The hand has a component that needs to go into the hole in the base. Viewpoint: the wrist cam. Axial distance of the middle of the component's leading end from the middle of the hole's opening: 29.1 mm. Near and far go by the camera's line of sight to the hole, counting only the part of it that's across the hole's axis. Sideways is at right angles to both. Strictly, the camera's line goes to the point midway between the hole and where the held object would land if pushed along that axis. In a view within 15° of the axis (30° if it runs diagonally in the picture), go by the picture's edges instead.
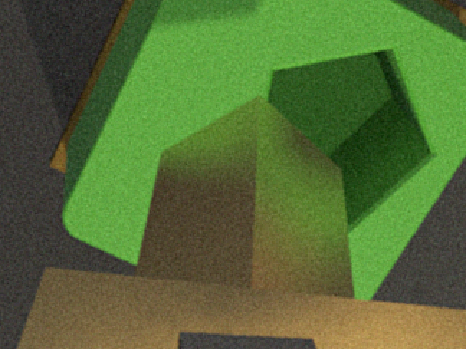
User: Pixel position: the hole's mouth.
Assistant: (338, 141)

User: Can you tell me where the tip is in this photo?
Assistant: (246, 189)

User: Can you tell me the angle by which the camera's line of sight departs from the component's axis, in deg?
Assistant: 21

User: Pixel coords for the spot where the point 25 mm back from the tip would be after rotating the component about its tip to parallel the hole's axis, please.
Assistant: (260, 234)

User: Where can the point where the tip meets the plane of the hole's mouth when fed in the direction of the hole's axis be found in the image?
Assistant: (233, 144)

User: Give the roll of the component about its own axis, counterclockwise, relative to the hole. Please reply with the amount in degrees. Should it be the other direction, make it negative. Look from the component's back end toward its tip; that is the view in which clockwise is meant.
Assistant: 22

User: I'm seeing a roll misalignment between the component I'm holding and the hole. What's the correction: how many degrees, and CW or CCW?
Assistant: 22° CW

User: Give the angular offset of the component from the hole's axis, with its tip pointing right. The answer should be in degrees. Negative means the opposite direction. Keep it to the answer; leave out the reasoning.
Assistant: 7

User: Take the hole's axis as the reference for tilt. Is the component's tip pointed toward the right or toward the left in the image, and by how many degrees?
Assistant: Toward the right, 7°
